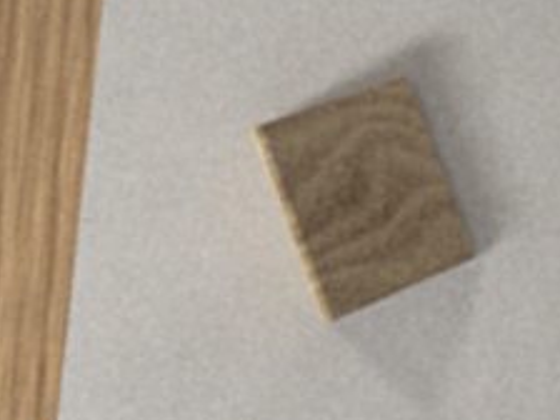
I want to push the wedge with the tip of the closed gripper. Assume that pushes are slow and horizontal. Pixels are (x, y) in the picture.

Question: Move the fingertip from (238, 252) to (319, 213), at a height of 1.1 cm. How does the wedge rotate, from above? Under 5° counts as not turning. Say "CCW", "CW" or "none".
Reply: none
